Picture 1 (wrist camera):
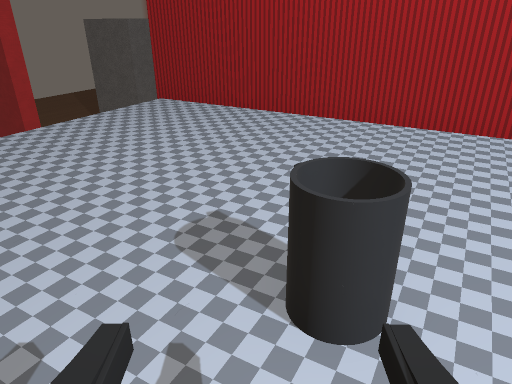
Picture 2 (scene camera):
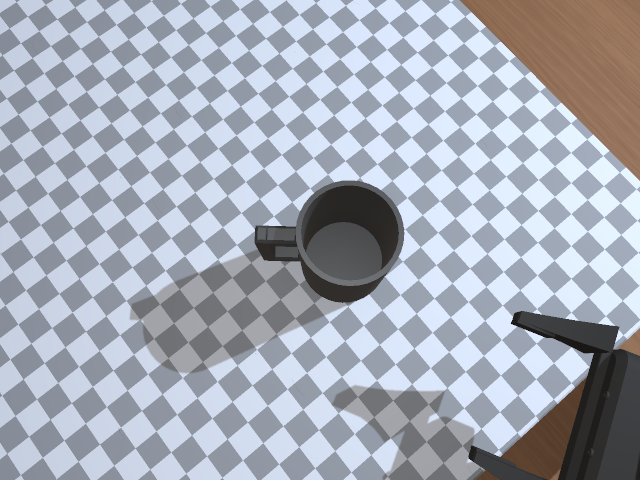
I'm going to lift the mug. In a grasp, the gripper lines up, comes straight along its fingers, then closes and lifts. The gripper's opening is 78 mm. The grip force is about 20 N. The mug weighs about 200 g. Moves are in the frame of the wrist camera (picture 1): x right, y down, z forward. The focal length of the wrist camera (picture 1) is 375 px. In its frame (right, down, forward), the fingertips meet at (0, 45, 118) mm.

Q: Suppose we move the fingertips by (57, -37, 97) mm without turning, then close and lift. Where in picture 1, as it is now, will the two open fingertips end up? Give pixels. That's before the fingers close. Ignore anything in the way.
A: (286, 206) and (423, 206)

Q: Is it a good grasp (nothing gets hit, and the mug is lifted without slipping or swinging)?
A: Yes

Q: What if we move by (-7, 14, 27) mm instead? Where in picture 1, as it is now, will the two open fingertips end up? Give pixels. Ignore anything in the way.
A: (137, 346) and (339, 346)
